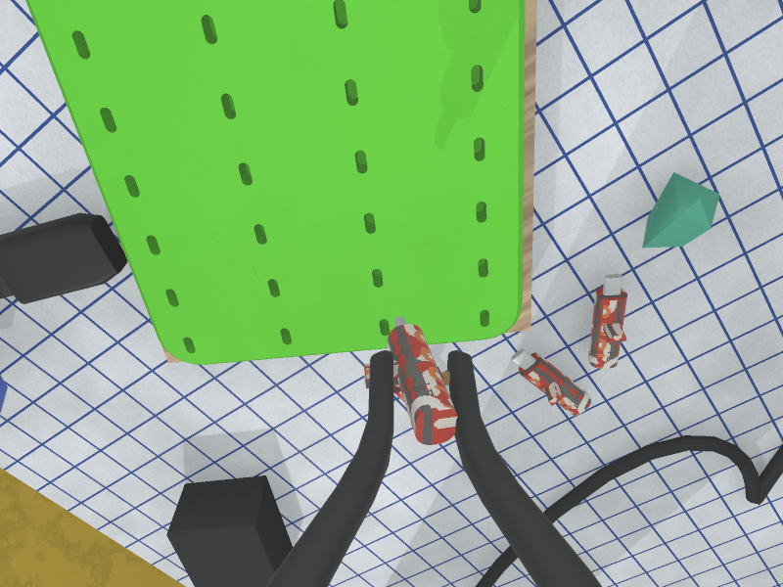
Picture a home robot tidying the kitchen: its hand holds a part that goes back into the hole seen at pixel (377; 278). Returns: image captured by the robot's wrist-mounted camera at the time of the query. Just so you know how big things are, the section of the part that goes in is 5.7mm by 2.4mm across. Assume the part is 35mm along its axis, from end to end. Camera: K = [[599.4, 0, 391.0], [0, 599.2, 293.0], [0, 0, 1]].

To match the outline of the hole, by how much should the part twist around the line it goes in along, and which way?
Anticlockwise, 6°.

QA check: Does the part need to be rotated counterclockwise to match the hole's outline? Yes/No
Yes

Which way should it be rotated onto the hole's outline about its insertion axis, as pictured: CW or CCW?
CCW

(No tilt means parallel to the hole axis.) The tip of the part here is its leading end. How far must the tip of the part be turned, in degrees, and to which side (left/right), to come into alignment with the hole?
11 degrees, right

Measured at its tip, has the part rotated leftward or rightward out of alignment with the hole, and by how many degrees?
Leftward, 11°

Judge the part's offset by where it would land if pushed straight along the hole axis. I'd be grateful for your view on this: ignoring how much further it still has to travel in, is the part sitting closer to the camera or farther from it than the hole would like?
closer

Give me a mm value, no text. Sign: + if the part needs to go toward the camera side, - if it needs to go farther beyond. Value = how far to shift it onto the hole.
-2.3

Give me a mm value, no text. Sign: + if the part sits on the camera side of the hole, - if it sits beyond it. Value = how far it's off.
2.3

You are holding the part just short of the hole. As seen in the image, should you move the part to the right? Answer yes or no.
No

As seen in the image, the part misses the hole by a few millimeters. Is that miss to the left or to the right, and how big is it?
To the right, 5.7 mm
